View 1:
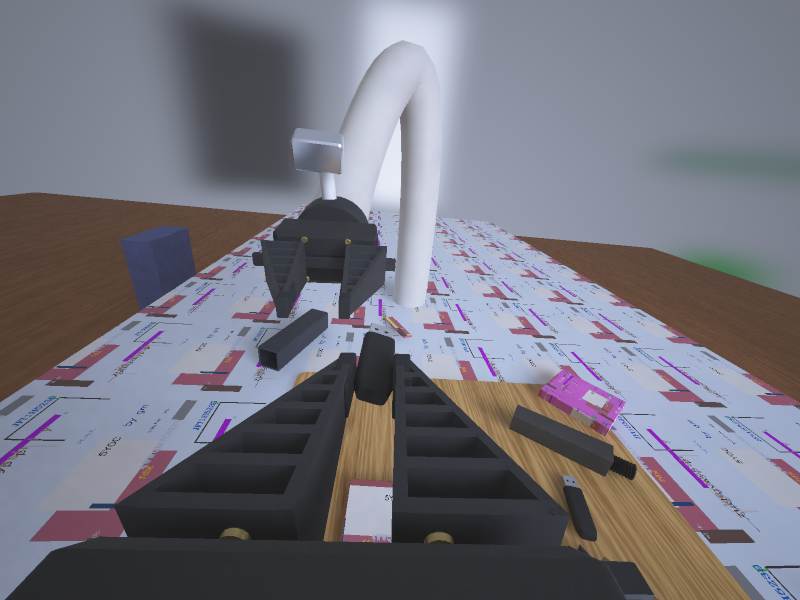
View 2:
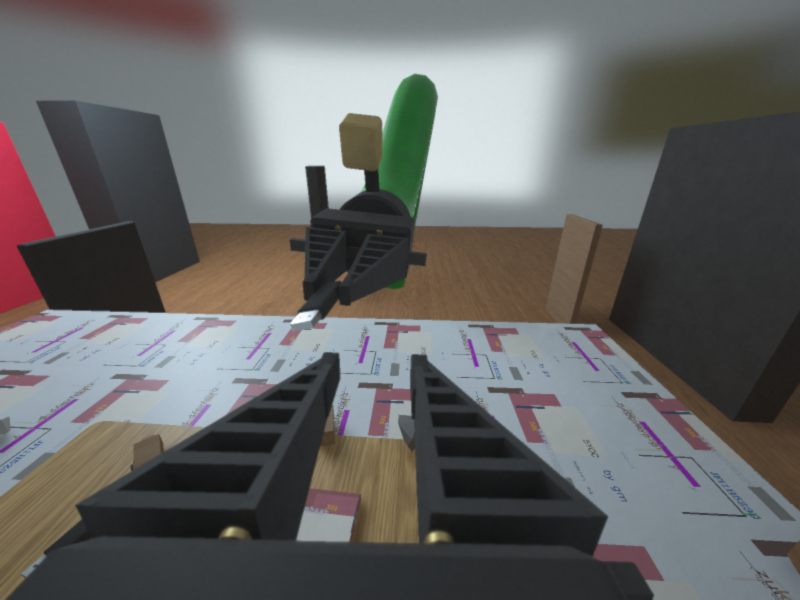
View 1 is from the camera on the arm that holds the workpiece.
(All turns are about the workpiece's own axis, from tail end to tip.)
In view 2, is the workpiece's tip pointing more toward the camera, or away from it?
Toward
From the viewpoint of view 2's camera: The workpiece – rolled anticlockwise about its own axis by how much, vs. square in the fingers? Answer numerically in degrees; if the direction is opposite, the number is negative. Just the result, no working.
19
